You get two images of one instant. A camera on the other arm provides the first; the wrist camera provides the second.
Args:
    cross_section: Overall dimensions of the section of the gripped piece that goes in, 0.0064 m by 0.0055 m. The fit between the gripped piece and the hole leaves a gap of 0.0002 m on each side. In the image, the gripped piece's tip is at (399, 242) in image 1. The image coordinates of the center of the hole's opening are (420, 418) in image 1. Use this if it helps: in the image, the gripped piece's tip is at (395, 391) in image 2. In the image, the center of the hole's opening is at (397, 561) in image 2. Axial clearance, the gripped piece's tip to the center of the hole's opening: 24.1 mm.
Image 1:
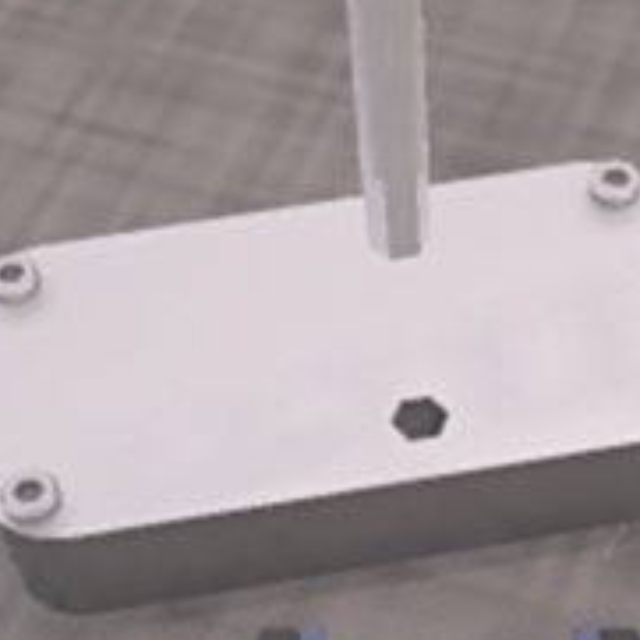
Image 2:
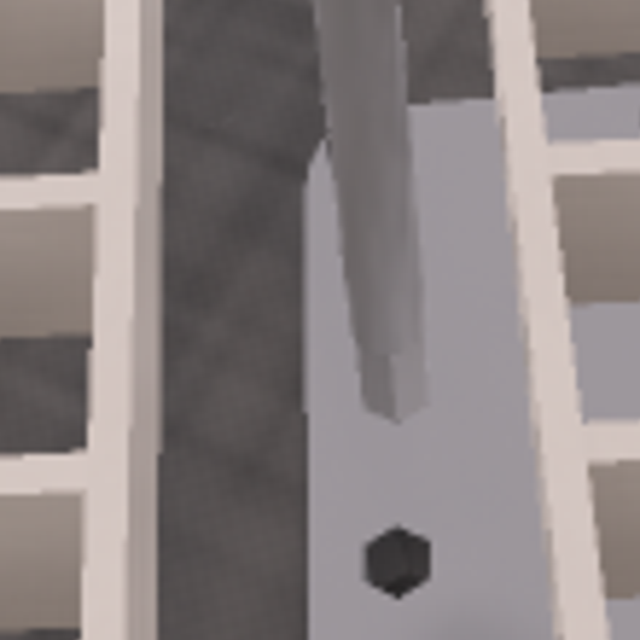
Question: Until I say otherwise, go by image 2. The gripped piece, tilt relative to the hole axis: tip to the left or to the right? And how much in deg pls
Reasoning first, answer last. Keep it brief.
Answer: Tip at (395, 391)
30 mm back along its center line: (372, 166)
If it were straight, that would be at (342, 167)
The difference has a component of 29.9 px to the right
At about 12.86 px/mm, that's 29.9 / 12.86 = 2.3 mm
Its top leans asin(2.3 / 30) = 4° that way, so its tip points to the left
Answer: 4° left
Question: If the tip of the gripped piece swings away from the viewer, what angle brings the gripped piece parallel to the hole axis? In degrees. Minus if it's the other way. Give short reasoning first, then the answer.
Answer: Tip at (395, 391)
30 mm back along its center line: (372, 166)
If it were straight, that would be at (342, 167)
The difference has a component of 5.8 px toward the viewer
At about 10.72 px/mm, that's 5.8 / 10.72 = 0.5 mm
Its top leans asin(0.5 / 30) = 1° that way, so its tip points away from the viewer
Answer: -1
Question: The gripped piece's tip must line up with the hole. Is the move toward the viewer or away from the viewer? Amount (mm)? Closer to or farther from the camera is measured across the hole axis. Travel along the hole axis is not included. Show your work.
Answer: Image 2: tip at (395, 391), hole at (397, 561)
Image 1: tip at (399, 242), hole at (420, 418)
Let g be the gap along the axis, d the offset away from image 2's camera, and s the offset to the right in image 2
s ≈ 3.3 mm
In image 2 it looks 12.4 mm out along the axis: 0.51 g + 0.86 d - 0.01 s = 12.4
In image 1 it looks 17.4 mm out along the axis: 0.62 g - 0.26 d + 0.74 s = 17.4
Solving: g = 24.2 mm, d = 0.1 mm
Answer: 0.1 mm toward
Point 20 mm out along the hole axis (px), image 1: (414, 294)
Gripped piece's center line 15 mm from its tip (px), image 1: (391, 116)
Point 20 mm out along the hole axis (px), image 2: (364, 432)
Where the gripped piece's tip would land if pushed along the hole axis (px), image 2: (433, 550)
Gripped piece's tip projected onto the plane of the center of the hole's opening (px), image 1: (407, 397)
